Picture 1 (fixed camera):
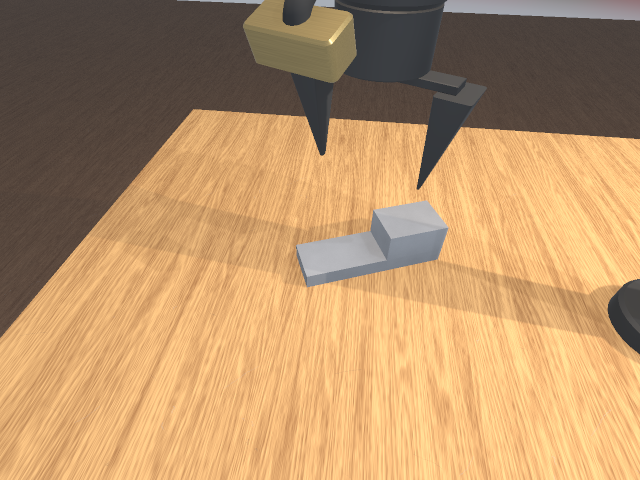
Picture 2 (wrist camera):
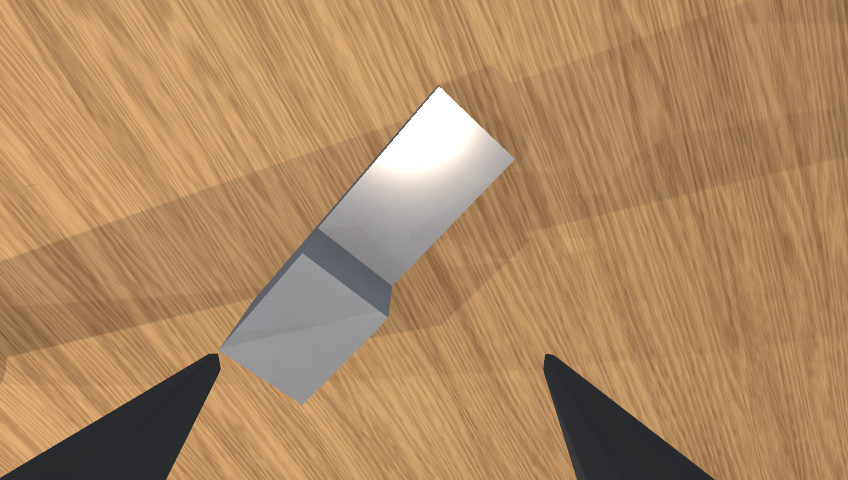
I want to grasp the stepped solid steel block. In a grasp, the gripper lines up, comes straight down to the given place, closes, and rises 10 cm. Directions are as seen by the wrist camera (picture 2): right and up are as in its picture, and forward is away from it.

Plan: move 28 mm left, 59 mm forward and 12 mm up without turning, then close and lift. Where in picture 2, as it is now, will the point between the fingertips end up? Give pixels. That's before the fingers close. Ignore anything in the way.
[328, 293]

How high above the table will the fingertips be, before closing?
41 mm

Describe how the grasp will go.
It slips out as the fingers close.
